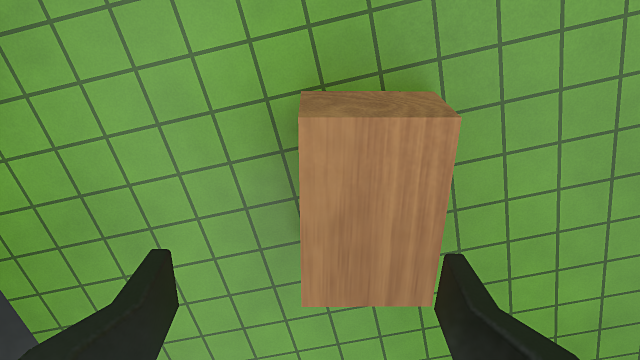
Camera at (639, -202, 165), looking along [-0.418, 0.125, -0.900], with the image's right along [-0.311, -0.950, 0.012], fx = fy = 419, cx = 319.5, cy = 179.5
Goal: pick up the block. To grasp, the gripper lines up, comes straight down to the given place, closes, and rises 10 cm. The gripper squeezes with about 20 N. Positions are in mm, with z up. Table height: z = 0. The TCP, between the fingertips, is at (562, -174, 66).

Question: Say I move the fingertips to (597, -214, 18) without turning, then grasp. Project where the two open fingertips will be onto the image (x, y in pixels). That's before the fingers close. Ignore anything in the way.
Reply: (271, 87) and (492, 93)

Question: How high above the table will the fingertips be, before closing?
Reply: 18 mm

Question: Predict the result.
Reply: It's held firmly, and lifts cleanly.
